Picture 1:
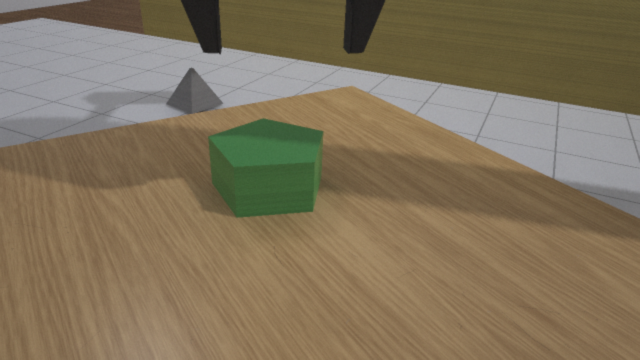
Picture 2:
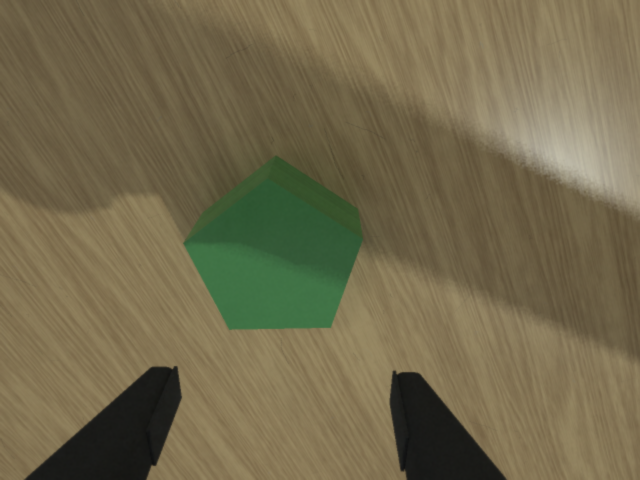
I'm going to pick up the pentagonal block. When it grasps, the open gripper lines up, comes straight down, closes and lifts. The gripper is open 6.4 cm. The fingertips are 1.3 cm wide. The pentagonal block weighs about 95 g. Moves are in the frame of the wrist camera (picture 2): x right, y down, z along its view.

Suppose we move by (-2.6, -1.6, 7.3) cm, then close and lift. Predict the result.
A finger hits the pentagonal block on the way in.

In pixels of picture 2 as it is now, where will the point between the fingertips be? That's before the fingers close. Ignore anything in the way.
(239, 299)

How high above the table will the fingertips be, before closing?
1.4 cm

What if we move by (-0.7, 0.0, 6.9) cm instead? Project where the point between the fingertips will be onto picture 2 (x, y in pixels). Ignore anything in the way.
(281, 337)

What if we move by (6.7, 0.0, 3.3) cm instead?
(471, 357)
